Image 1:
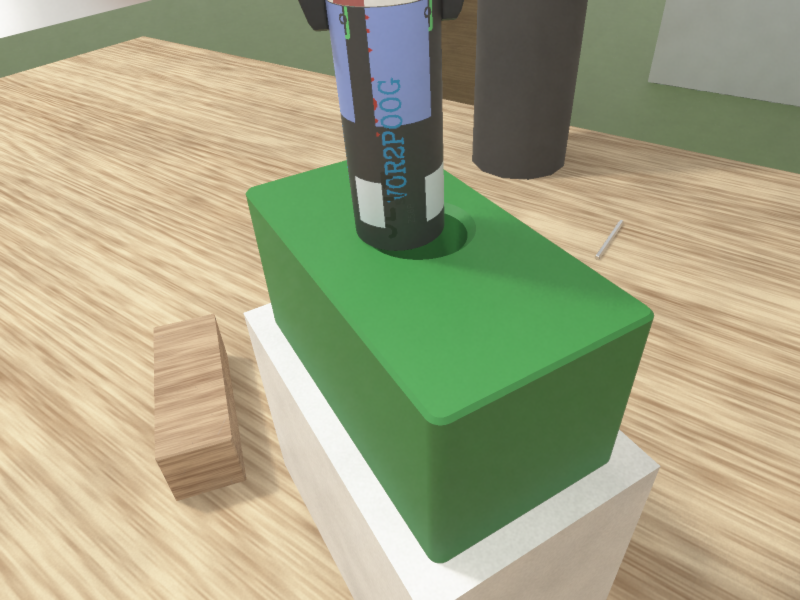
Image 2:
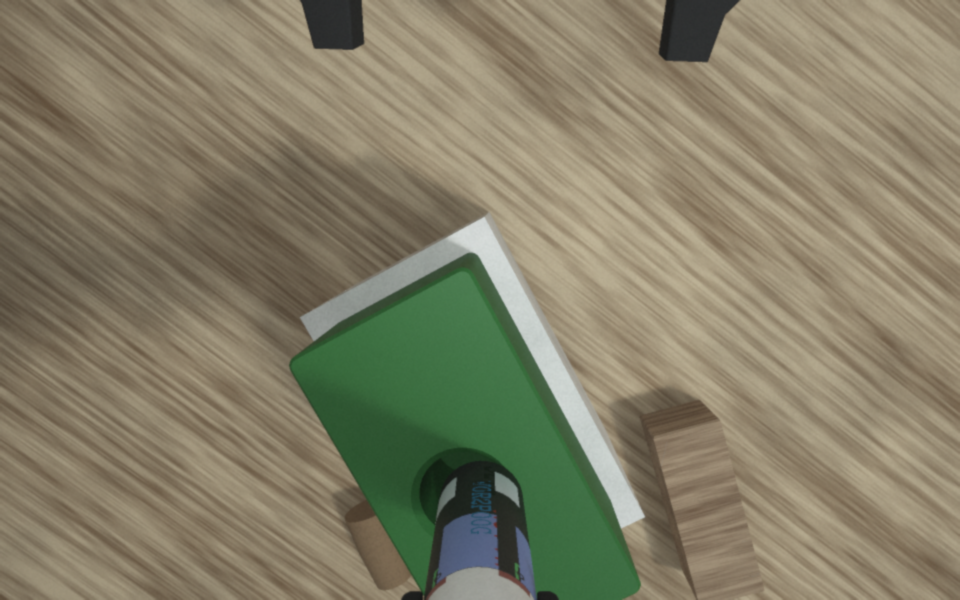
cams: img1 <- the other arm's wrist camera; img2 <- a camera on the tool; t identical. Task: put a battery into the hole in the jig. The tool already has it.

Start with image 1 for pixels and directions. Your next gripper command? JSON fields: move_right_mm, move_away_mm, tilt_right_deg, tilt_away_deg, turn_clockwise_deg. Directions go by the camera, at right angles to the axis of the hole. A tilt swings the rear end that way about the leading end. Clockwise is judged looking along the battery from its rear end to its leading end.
{"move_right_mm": 4.6, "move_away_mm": -0.2, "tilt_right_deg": 1, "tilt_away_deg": 1, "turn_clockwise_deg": 0}
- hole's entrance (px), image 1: (419,227)
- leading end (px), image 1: (400,226)
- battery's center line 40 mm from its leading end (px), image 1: (387,51)
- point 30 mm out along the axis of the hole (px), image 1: (416,102)
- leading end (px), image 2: (481,500)
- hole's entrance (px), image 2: (463,497)
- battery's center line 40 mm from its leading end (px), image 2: (480,589)
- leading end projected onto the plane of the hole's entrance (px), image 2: (481,499)
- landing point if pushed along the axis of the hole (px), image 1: (400,227)
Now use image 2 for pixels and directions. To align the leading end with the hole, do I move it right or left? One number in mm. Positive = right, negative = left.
-4.6
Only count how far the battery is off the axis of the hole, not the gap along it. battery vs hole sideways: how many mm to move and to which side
4.6 mm, left
